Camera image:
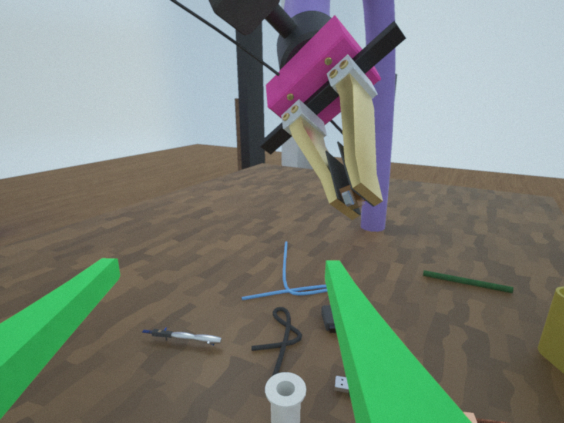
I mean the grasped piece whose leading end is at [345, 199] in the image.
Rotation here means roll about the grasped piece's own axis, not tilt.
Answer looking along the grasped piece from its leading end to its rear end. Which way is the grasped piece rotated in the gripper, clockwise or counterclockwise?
clockwise
